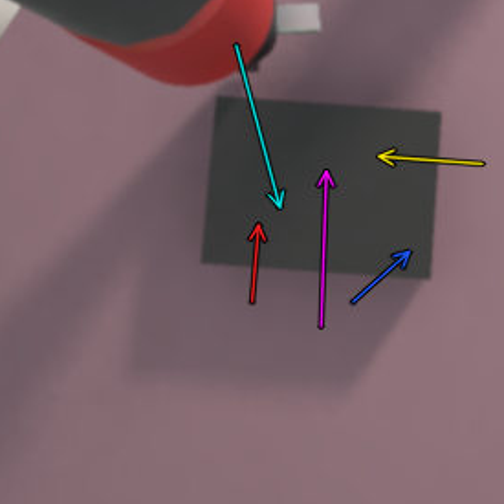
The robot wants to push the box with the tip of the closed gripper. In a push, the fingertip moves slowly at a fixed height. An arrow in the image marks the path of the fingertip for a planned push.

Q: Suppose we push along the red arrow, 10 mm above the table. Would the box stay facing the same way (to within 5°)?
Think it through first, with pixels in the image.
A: The push goes from (252, 302) to (258, 225).
In the image, it goes mostly up.
The center of mass is at (324, 187).
The push's line passes left of the center of mass.
Pushing up, left of the center of mass, turns it clockwise.
Answer: No.
